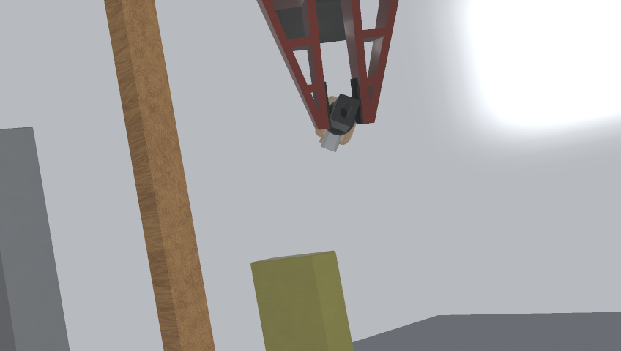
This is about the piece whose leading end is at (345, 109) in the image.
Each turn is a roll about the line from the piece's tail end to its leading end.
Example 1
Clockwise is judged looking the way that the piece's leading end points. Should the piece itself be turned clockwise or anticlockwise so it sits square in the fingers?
Clockwise
